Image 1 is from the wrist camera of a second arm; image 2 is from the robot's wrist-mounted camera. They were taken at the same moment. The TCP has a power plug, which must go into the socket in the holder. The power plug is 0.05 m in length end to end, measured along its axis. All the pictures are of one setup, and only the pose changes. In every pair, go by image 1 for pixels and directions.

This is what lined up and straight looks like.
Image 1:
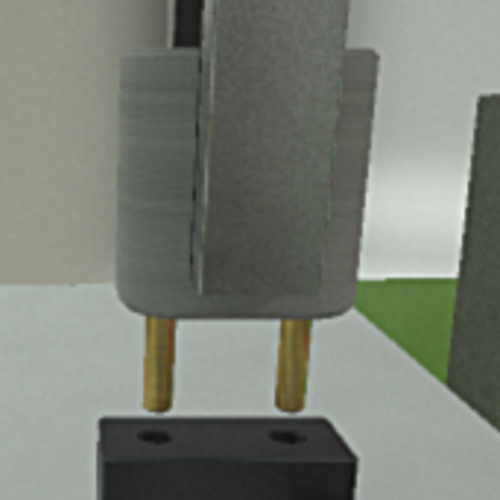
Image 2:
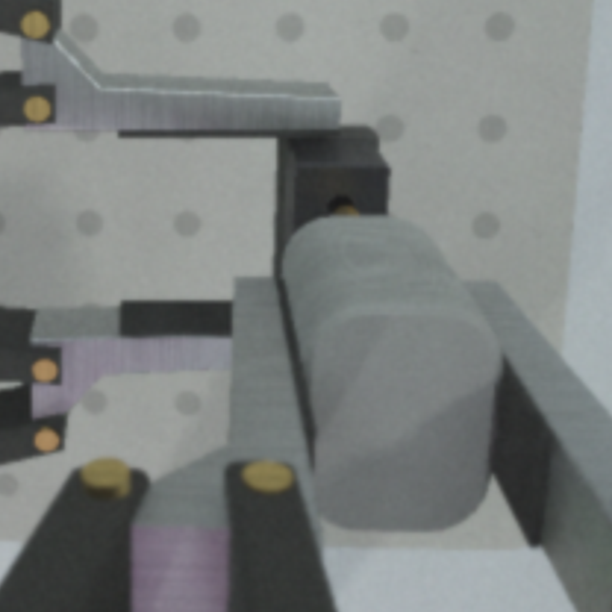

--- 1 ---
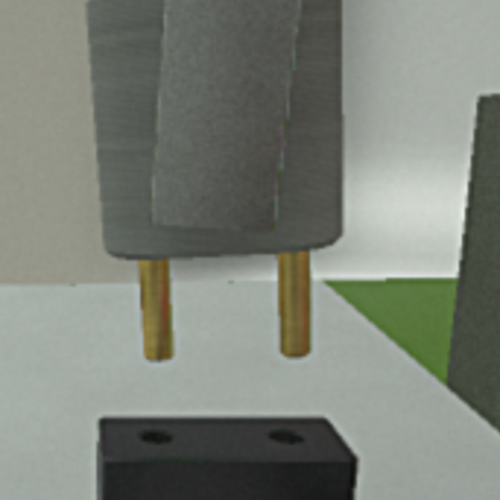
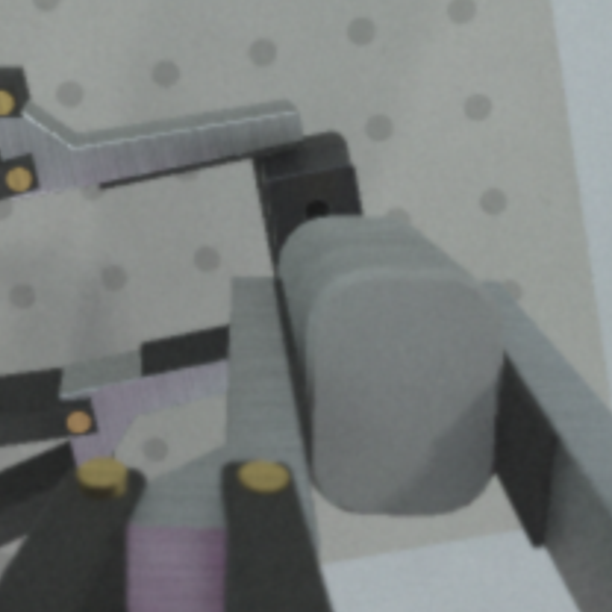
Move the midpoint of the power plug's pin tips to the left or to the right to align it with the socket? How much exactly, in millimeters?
0.0 mm
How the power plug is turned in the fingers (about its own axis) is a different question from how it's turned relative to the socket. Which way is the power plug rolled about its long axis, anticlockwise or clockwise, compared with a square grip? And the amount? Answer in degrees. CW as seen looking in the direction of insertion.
0°
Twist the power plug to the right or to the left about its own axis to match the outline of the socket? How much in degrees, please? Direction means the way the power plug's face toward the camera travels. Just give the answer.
12° right
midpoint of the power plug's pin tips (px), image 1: (226, 356)
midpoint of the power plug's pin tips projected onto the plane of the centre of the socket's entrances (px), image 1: (221, 436)
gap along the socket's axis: 12.2 mm
